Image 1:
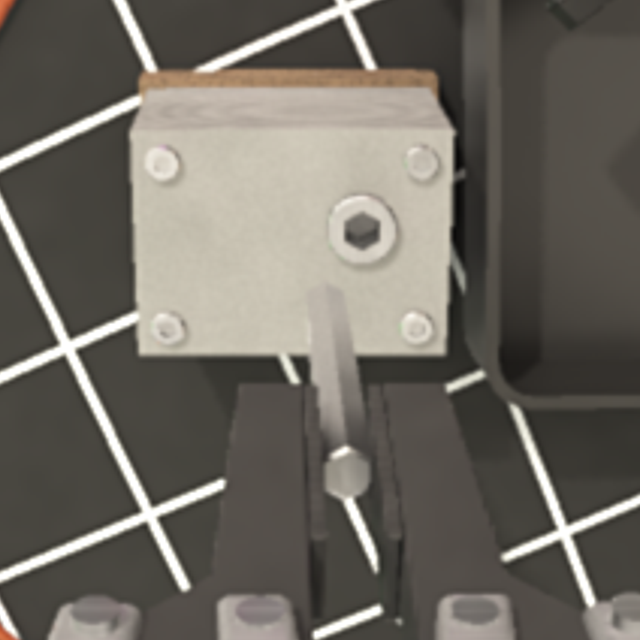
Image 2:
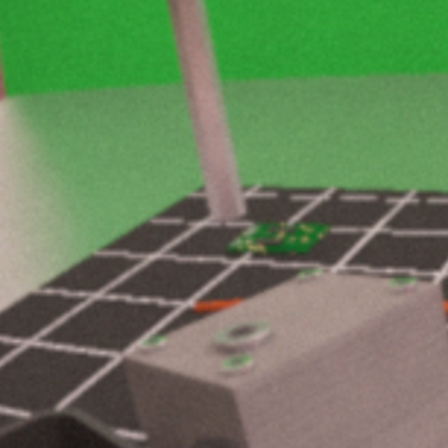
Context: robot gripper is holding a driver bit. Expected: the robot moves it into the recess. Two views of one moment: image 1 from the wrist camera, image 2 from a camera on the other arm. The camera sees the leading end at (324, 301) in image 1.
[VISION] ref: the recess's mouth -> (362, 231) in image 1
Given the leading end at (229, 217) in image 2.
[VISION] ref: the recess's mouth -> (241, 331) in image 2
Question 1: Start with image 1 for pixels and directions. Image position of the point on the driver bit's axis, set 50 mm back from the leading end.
(339, 419)
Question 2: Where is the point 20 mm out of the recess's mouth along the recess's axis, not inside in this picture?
(369, 267)
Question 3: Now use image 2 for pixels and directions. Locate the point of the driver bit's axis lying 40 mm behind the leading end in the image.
(189, 20)
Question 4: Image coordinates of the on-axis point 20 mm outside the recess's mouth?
(217, 234)
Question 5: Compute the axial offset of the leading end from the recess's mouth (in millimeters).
21 mm
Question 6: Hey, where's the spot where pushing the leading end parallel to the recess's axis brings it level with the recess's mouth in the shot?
(252, 316)
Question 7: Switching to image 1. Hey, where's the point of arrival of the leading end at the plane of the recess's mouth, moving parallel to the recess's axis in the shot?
(320, 261)
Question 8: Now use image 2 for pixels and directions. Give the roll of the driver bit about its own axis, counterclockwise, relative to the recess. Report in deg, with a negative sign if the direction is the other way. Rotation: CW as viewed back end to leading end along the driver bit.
0
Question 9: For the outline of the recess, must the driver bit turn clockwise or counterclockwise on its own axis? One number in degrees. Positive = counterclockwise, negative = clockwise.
0
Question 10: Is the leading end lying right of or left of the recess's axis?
Right
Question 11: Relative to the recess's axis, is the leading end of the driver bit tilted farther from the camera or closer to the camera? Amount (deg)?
Farther, 2 deg
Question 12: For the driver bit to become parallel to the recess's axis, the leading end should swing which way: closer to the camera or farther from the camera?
Closer
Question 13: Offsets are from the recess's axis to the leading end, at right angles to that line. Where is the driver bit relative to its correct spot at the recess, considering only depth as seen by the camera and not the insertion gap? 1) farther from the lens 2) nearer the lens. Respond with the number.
1
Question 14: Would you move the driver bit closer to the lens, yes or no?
Yes
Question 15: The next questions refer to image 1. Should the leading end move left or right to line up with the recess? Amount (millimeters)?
Right, 8 mm
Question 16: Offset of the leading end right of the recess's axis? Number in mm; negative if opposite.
-8
